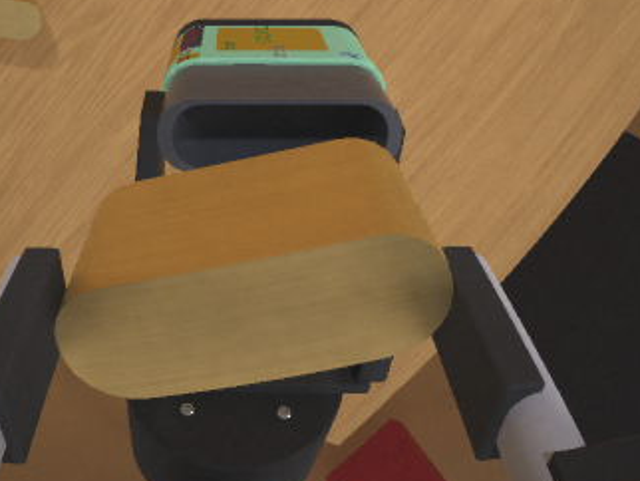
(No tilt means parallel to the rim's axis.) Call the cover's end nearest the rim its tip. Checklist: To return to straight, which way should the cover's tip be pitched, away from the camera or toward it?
The tip should be pitched 3° toward the camera.

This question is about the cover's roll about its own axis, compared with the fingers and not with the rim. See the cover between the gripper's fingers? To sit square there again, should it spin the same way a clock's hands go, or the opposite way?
It should spin the same way as a clock's hands, by 13°.

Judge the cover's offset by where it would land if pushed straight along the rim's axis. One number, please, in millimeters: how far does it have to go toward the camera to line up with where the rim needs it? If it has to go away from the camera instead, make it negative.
+3.6 mm

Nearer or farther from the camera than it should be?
farther

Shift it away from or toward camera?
Toward

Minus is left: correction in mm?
8.2 mm

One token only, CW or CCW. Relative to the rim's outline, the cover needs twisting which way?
CW
